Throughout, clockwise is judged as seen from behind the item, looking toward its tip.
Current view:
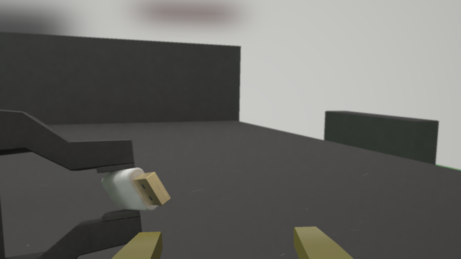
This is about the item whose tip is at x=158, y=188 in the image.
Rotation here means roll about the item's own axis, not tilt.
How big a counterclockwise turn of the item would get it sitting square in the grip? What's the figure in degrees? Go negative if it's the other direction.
+26
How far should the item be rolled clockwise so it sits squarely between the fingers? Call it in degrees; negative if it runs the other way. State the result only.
-26
